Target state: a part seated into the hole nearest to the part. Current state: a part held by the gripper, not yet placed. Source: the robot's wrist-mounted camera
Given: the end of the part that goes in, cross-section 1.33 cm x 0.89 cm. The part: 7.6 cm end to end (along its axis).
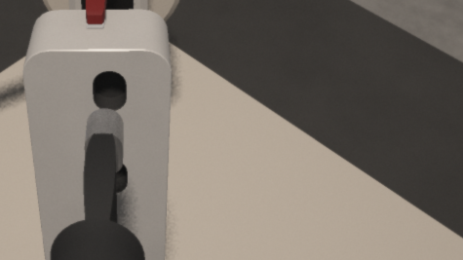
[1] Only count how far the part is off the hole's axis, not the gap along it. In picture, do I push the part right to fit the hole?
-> Yes

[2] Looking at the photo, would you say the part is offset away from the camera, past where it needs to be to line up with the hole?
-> No

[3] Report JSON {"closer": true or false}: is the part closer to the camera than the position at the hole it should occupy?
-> {"closer": true}
